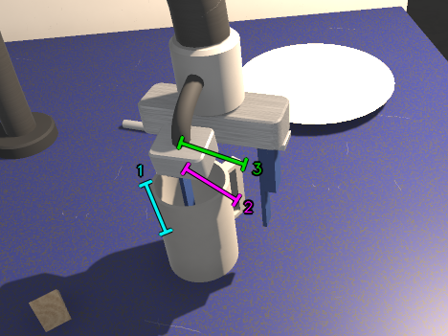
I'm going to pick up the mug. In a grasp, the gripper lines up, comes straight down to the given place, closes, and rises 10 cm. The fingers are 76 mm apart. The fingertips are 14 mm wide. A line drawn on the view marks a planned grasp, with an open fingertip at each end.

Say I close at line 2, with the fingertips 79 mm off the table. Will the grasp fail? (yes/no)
no
